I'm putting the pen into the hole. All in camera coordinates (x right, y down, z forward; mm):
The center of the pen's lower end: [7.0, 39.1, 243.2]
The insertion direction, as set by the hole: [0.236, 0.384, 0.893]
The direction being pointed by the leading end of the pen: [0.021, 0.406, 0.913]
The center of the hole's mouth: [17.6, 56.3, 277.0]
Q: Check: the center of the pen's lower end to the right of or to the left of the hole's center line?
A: Left
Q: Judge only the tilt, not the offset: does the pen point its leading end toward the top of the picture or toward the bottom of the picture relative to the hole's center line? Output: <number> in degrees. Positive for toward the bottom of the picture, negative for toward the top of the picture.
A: 0.7
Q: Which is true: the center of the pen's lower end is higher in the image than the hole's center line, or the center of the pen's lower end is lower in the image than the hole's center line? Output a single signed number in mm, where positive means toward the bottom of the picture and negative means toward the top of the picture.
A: -2
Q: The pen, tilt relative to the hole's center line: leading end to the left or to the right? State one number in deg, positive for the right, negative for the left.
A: -12.5
